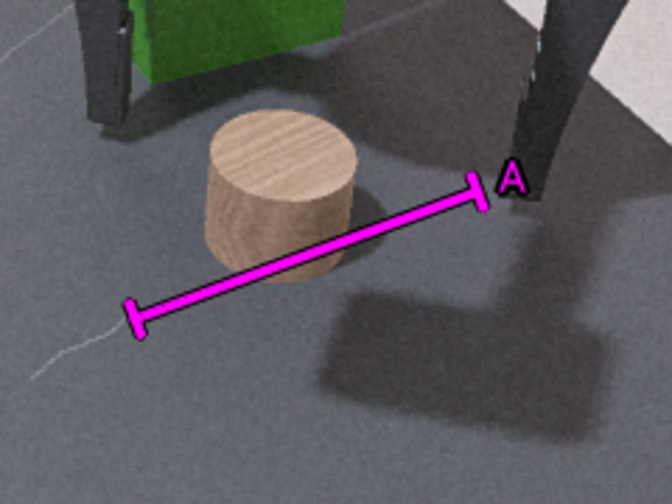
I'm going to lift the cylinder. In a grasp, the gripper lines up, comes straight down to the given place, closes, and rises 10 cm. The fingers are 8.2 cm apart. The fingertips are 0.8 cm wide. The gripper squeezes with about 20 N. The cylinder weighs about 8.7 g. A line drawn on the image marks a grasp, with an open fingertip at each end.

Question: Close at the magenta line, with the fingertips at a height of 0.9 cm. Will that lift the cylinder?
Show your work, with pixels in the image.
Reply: Open fingertips: [135, 319] and [477, 191]
Way in: clear.
The fingers overlap it by 1.2 cm from their tips.
They only catch its edge, so the first finger pushes it aside.
Answer: No
